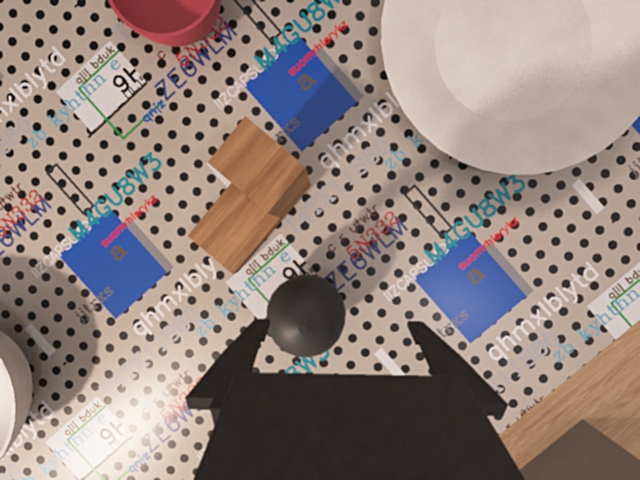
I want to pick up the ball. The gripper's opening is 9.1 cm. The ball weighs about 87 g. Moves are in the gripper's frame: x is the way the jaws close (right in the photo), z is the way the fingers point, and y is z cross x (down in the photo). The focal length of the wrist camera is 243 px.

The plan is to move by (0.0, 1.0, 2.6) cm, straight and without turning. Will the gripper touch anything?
Yes.
